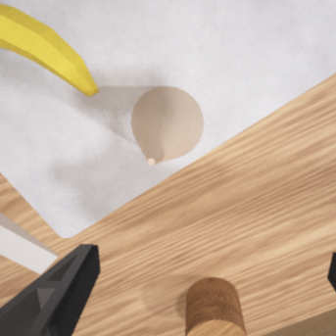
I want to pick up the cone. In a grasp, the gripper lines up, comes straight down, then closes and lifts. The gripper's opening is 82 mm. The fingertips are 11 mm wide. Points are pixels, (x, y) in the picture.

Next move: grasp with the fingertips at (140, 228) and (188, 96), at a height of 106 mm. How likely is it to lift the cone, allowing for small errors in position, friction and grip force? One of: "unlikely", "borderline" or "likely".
borderline
